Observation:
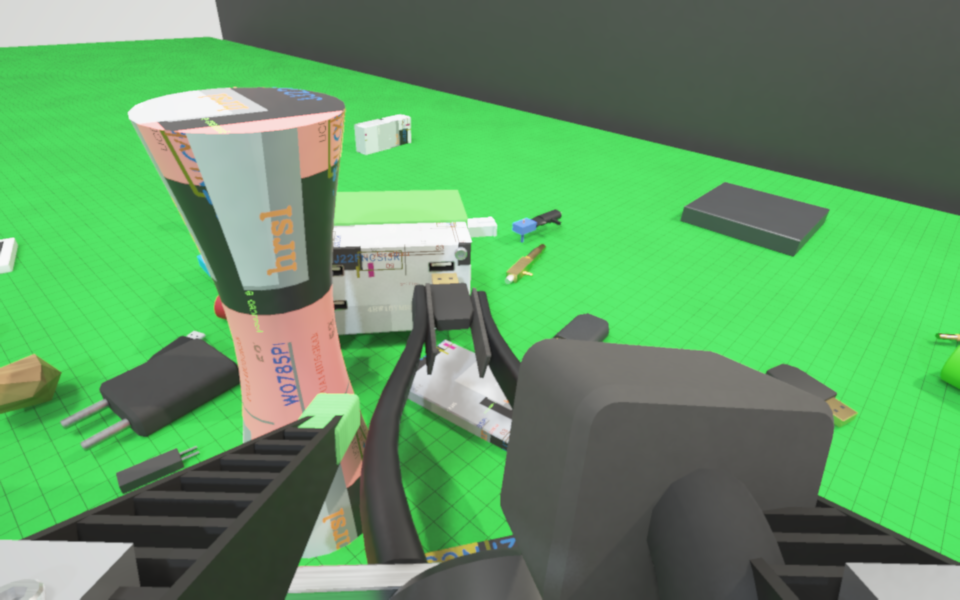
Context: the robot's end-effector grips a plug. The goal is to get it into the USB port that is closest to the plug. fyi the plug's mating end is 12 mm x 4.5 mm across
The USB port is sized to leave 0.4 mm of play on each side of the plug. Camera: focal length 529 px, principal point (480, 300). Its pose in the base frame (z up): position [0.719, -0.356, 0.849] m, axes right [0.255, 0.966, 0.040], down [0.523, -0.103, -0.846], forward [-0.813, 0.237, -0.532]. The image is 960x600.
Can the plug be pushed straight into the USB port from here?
Yes. It's lined up and straight, so slide it straight in.
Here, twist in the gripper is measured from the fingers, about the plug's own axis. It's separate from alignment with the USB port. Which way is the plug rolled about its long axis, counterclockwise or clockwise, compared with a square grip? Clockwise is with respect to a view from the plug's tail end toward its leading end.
Counterclockwise
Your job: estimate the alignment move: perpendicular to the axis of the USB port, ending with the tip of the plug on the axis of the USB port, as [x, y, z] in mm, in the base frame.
[0.0, 0.0, -0.3]
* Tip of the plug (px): (444, 277)
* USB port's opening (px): (441, 266)
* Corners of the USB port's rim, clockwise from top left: (428, 262), (454, 261), (454, 270), (428, 271)
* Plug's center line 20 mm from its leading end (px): (448, 299)
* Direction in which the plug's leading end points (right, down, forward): [-0.16, -0.53, 0.83]
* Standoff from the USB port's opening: 11.0 mm
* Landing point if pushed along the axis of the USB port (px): (441, 266)
